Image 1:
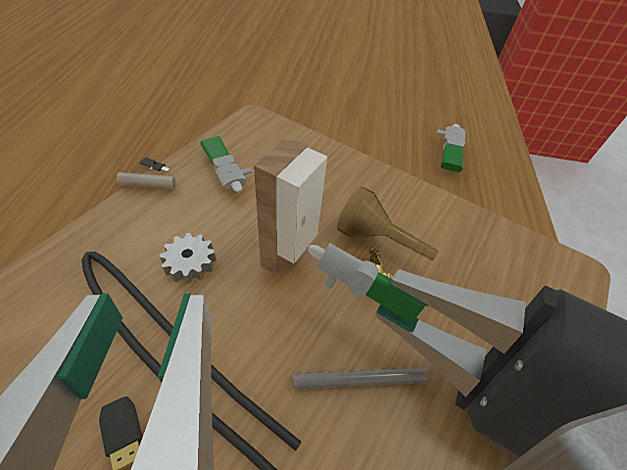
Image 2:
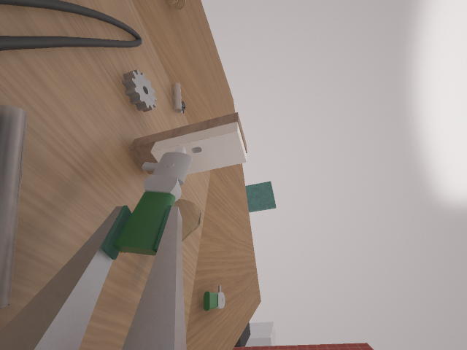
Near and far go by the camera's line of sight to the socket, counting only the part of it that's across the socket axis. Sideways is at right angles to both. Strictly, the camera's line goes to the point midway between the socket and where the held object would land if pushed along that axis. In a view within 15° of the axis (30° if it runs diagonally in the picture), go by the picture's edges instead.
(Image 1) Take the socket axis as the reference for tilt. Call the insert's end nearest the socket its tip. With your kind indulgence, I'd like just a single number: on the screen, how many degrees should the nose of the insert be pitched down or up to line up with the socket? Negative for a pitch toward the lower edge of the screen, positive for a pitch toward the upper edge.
-2°
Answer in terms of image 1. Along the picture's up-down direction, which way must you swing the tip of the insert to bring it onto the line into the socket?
Downward
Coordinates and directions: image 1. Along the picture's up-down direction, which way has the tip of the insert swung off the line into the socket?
Upward
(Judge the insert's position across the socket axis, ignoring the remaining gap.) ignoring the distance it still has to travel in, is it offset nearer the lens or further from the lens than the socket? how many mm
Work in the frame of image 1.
nearer the lens, 3.7 mm
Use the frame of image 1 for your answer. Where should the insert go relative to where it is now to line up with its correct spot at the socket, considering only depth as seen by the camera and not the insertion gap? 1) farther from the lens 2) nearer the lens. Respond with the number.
1
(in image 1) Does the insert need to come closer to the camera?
No.
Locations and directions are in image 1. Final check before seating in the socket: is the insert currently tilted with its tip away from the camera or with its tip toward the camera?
It is tilted with its tip 8° toward the camera.
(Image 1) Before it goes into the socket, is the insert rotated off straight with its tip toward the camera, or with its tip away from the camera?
It's rotated with its tip toward the camera.
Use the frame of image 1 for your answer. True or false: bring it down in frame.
False
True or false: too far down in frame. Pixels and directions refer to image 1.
True
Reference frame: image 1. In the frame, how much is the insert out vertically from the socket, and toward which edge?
12.4 mm, toward the bottom edge
